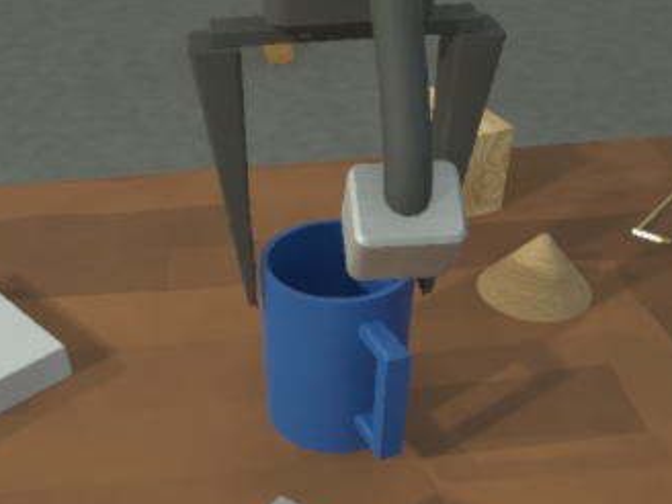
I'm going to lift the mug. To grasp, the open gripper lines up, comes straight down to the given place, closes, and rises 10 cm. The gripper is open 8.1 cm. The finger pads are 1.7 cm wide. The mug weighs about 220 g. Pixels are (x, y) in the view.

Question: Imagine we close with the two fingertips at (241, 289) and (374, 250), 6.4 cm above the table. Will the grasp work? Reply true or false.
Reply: false
